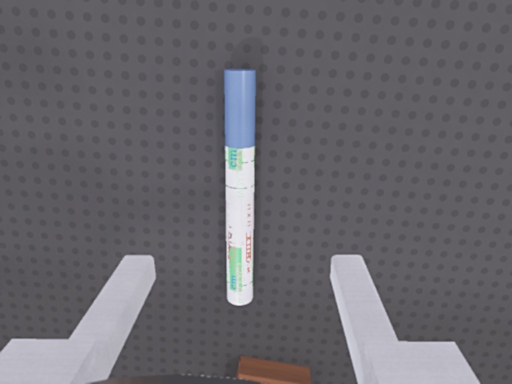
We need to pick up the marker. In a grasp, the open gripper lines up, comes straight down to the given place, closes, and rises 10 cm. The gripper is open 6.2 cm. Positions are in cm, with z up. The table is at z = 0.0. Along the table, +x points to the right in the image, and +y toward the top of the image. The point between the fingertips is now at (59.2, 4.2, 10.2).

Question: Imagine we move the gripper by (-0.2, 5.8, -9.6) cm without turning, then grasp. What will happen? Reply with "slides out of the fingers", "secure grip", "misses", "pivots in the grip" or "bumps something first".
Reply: secure grip

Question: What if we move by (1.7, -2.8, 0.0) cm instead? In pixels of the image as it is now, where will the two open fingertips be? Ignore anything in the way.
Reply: (207, 331) and (372, 332)

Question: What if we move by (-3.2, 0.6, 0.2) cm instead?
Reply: (61, 253) and (238, 253)
